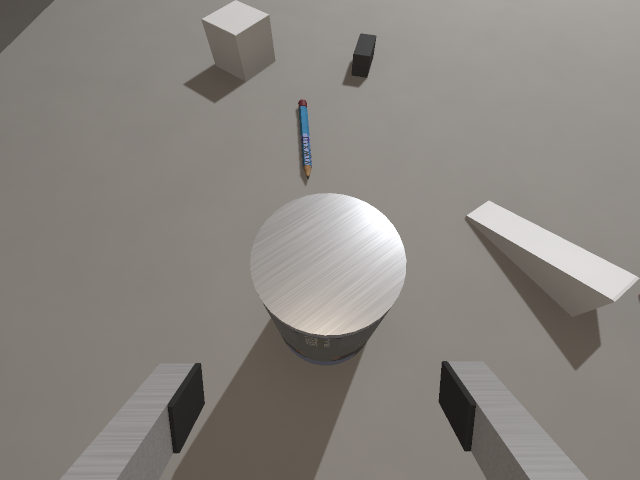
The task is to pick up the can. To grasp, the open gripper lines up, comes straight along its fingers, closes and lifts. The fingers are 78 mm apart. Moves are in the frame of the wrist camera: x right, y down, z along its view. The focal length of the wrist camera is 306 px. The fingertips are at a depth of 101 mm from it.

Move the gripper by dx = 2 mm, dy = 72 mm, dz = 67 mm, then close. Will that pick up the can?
No.

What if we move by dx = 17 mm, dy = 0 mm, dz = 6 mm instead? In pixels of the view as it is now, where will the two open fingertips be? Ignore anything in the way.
[259, 375] and [482, 373]

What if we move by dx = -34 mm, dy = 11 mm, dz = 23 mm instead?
[141, 382] and [333, 381]

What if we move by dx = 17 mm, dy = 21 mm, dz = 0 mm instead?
[256, 446] and [492, 444]
